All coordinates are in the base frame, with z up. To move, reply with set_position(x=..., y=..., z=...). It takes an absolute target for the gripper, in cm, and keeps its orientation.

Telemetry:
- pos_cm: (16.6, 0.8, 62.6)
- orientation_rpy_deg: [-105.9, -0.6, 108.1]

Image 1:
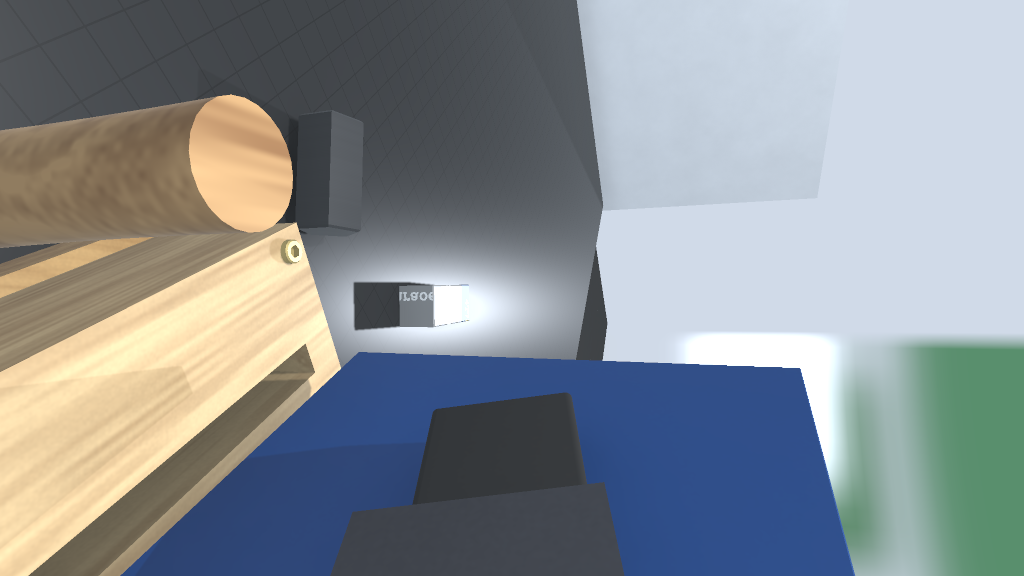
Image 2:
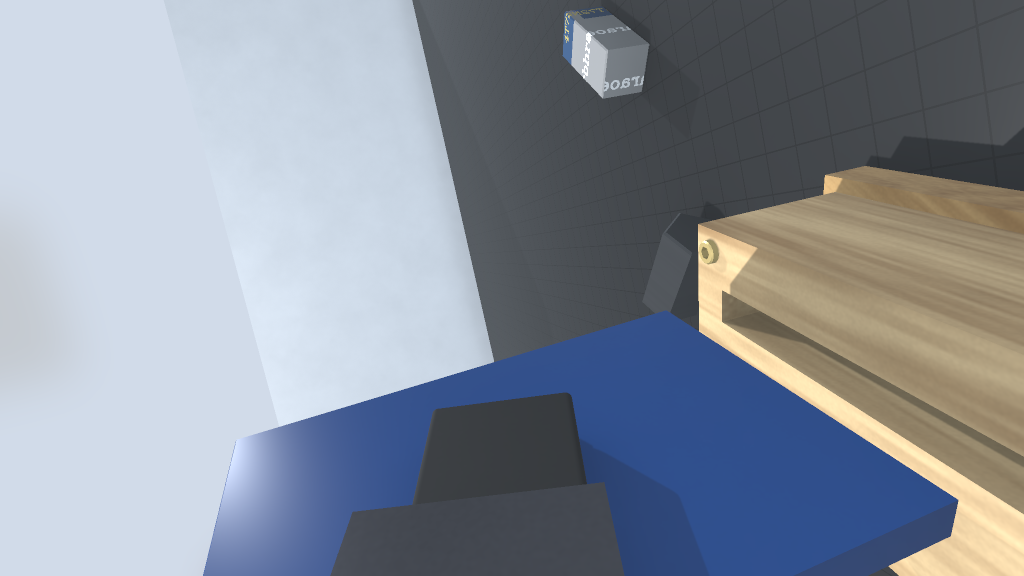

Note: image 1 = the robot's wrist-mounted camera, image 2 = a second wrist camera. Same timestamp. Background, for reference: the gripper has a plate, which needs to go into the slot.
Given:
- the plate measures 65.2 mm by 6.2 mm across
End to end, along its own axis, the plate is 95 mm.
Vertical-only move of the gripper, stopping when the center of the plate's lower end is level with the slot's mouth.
set_position(x=16.6, y=0.8, z=61.2)
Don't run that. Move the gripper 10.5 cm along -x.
set_position(x=6.1, y=0.8, z=62.6)
